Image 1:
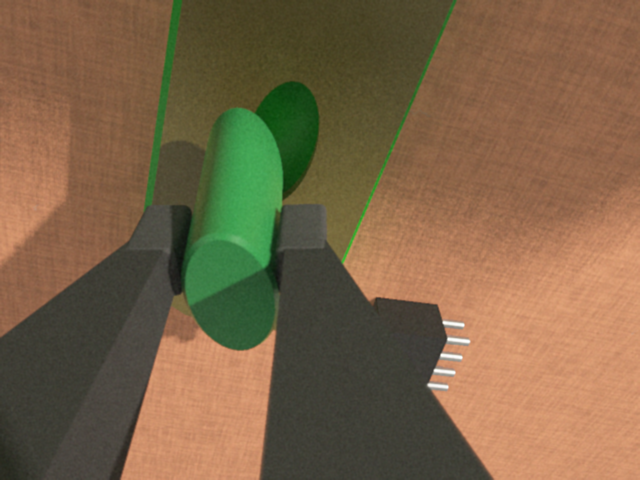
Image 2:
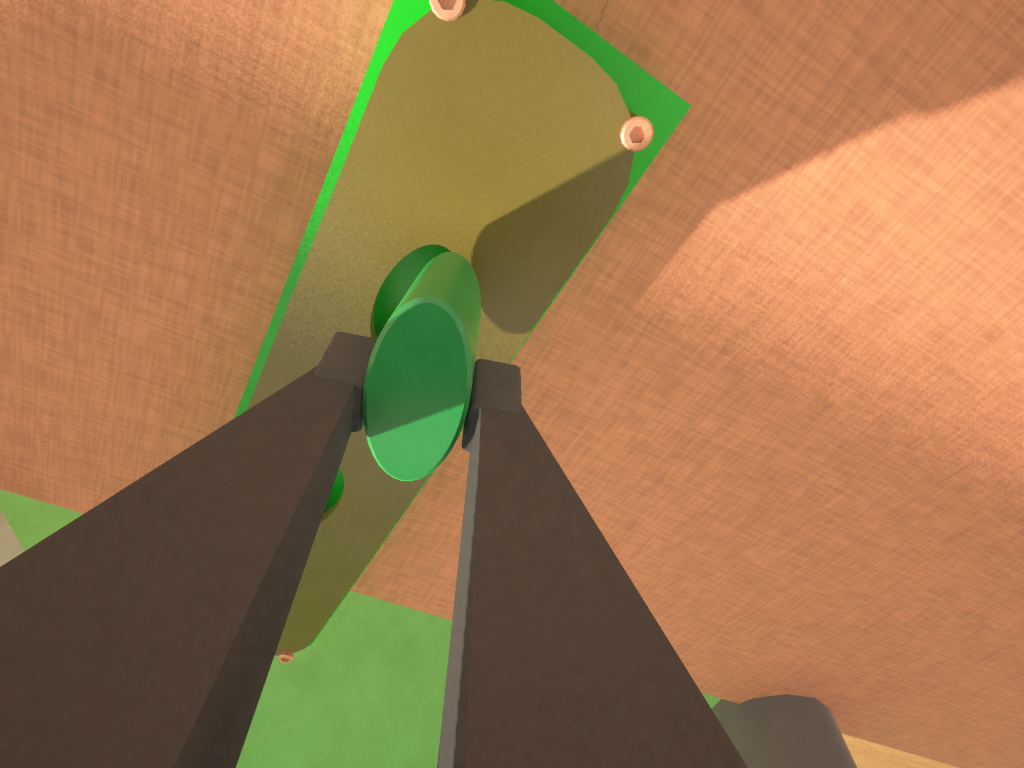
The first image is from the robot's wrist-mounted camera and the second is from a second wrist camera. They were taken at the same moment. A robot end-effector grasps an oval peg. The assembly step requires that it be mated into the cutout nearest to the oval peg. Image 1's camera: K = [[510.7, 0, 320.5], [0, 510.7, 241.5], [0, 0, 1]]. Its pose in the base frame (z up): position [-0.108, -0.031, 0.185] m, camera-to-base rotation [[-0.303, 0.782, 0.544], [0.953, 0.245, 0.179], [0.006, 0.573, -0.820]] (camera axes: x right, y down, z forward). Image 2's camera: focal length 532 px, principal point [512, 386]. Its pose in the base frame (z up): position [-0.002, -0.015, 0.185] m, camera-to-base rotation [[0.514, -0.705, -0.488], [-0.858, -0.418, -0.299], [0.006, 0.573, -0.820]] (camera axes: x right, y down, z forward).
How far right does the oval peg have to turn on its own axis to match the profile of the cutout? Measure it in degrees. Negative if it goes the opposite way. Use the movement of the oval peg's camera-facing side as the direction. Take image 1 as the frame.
18

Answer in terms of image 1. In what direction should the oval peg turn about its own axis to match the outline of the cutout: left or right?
Right
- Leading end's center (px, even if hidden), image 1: [245, 169]
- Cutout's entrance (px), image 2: [413, 306]

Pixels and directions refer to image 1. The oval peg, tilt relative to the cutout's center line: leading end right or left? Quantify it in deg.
4° left
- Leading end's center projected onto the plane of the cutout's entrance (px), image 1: [249, 153]
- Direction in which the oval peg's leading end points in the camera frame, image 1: [-0.04, -0.71, 0.70]

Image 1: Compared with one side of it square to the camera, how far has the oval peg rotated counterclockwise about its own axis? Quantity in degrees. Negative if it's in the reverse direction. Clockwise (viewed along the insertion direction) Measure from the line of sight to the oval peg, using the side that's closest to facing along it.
11

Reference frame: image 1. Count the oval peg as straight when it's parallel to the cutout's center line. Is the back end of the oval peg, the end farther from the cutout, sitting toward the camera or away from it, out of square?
Away from it

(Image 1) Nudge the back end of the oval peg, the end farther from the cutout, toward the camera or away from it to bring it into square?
Toward the camera

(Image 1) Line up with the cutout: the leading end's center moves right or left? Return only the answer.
Right

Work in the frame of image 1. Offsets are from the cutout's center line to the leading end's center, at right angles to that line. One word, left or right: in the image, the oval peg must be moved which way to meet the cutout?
right

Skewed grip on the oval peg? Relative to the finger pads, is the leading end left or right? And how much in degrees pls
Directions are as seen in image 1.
2° left
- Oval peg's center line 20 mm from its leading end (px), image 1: [238, 235]
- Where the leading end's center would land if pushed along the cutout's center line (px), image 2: [445, 307]
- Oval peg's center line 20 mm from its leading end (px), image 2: [429, 359]
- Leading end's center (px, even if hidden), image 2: [441, 324]
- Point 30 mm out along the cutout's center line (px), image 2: [388, 382]

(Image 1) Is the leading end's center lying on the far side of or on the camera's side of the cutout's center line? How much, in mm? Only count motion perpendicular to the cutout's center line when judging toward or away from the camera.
3.0 mm to the far side
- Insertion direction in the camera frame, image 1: [-0.01, -0.57, 0.82]
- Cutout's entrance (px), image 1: [279, 147]
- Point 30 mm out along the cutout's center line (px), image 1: [269, 218]
